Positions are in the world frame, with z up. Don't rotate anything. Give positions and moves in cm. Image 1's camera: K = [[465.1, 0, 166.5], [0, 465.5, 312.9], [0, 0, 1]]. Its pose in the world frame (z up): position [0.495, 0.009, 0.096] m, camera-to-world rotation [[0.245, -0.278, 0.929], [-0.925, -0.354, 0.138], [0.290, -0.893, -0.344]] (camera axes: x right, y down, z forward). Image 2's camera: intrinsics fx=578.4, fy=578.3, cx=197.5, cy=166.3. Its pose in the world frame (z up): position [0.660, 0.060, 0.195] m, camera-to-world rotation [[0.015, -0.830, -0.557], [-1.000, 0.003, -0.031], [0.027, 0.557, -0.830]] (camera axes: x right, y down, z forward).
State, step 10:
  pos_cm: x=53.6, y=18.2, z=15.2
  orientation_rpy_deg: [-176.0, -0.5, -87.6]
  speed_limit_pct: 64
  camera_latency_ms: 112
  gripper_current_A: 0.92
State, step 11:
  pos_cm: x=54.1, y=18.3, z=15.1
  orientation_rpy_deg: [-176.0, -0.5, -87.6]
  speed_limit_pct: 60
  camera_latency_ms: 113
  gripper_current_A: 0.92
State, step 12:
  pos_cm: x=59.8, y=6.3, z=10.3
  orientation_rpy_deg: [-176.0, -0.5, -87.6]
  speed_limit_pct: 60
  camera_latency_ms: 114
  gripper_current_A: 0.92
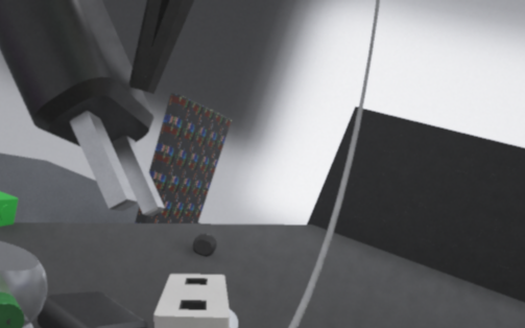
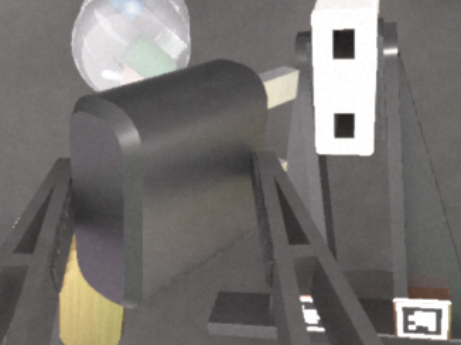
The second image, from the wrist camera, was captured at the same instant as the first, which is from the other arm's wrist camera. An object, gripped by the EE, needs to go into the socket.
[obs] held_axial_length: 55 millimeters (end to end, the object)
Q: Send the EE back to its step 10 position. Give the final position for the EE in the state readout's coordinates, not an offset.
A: x=53.6, y=18.2, z=15.2
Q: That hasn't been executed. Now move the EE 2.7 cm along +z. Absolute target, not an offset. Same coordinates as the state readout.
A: x=59.8, y=6.3, z=13.0
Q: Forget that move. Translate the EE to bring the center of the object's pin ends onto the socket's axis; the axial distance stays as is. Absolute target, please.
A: x=60.1, y=5.2, z=10.6
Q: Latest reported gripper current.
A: 0.92 A
